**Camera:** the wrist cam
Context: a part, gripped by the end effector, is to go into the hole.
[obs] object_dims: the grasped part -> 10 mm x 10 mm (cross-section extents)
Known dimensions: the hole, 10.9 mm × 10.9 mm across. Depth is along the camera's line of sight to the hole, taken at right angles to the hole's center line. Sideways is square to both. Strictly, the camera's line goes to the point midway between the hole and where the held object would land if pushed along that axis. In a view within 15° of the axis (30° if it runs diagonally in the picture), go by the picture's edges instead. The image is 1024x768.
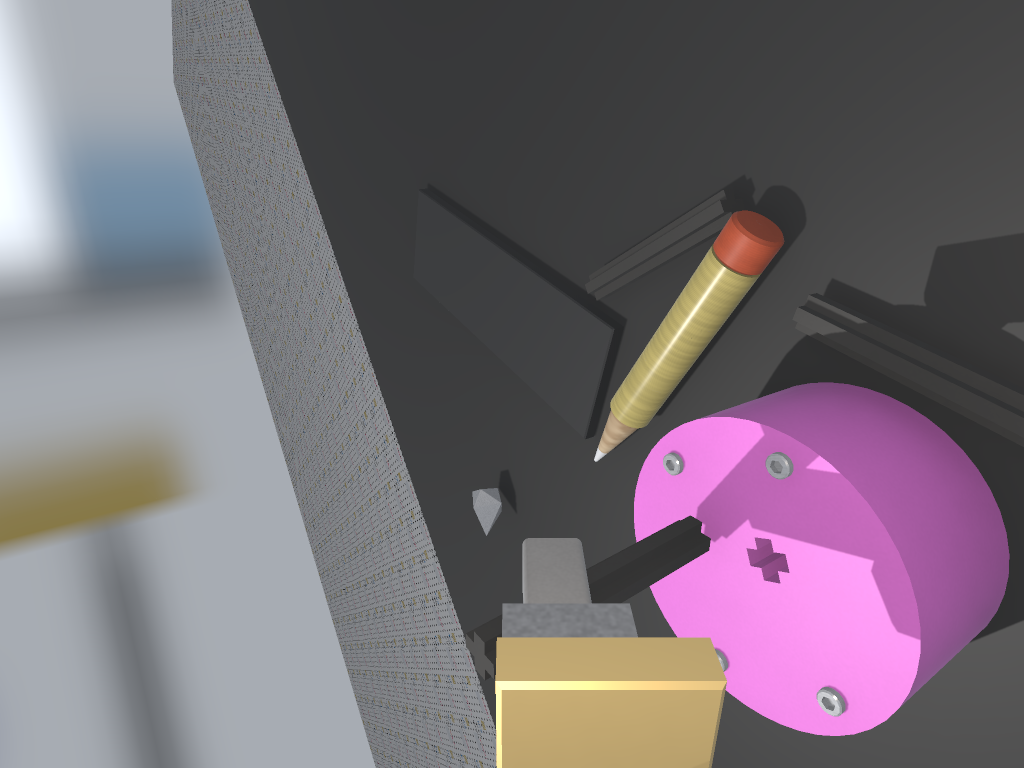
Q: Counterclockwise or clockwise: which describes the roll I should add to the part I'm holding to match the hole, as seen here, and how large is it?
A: Counterclockwise, 24.8°.

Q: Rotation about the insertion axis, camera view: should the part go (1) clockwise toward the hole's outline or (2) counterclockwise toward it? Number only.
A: 2

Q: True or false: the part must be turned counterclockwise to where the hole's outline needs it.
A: True

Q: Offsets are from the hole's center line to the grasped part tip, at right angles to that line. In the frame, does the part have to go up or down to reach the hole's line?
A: It has to go down in the frame.

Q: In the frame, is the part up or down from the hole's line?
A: It's up from the line in the frame.

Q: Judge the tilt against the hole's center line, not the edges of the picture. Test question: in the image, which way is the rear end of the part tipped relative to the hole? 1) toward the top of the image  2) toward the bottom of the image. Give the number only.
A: 2

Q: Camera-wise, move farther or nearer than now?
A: Nearer
